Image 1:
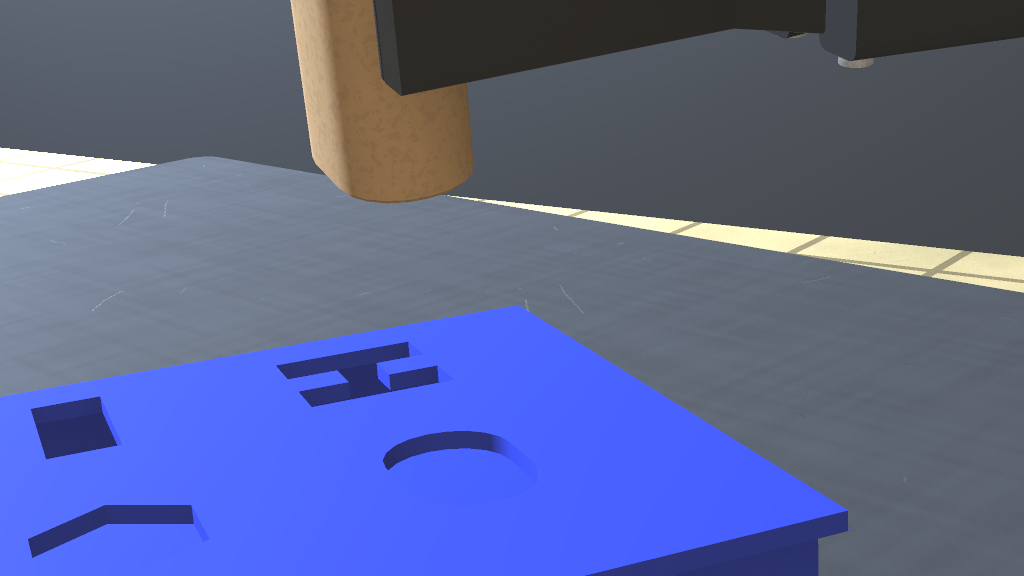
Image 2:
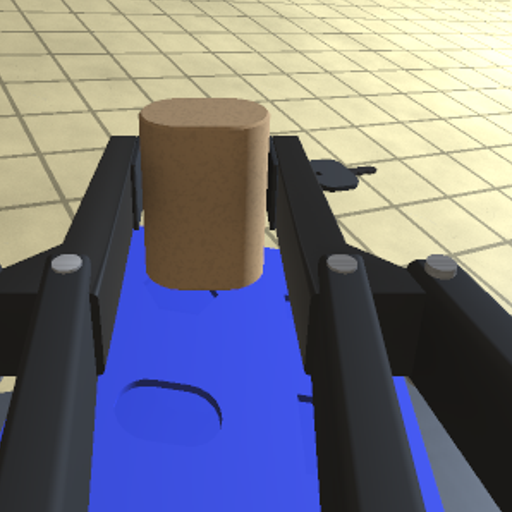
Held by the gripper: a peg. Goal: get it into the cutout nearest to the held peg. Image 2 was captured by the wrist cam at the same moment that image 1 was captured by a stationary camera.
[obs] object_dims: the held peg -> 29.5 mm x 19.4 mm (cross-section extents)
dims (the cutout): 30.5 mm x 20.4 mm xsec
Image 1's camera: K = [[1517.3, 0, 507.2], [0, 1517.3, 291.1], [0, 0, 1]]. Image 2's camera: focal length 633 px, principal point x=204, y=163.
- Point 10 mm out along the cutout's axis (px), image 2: x=174, y=387
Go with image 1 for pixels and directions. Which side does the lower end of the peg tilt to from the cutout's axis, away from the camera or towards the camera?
Away
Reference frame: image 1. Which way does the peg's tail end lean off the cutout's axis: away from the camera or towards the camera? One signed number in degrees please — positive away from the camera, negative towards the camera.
-12
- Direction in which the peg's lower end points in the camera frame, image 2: [0.00, 0.91, 0.43]
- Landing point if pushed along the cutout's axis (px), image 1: x=418, y=471
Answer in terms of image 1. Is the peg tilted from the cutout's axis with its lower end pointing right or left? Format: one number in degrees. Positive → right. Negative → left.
1
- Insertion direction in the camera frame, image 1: [0.06, 0.96, 0.27]
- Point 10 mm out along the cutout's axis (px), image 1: x=455, y=404
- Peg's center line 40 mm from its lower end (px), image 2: x=204, y=120
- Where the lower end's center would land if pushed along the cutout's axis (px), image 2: x=174, y=393
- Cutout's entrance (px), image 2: x=168, y=411
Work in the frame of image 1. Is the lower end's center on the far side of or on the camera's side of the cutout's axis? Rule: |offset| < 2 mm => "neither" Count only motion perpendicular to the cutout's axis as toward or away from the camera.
neither
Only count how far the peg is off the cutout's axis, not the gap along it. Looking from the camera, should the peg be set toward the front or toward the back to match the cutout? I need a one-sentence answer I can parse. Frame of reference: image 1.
It should be set toward the back.
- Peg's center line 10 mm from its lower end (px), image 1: x=384, y=98
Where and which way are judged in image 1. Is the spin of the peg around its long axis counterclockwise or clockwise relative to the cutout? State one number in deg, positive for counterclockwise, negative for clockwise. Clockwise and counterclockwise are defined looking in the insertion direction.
2
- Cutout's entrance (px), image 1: x=460, y=465
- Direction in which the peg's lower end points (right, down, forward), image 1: [0.07, 0.89, 0.46]
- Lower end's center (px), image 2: x=204, y=268
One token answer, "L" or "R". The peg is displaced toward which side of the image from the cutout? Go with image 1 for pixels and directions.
L
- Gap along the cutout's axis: 47.2 mm
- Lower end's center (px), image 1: x=392, y=164
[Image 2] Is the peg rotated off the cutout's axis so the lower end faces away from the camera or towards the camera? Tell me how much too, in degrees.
Towards, 4 degrees
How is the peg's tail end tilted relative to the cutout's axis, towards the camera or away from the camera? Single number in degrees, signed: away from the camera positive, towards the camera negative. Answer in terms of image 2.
4
